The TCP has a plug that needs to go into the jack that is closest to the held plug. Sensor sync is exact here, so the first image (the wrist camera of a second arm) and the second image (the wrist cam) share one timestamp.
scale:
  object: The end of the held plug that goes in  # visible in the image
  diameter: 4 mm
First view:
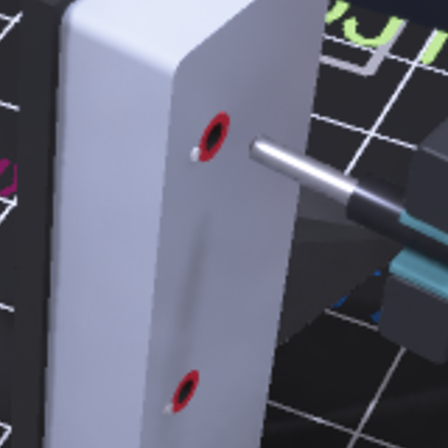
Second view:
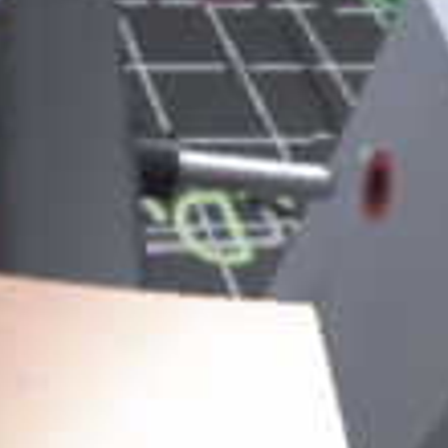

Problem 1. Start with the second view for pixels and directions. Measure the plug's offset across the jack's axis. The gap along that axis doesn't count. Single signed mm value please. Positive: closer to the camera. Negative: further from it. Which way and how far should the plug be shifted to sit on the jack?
-1.5
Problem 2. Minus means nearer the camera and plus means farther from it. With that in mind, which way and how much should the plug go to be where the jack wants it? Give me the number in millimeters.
+1.5 mm
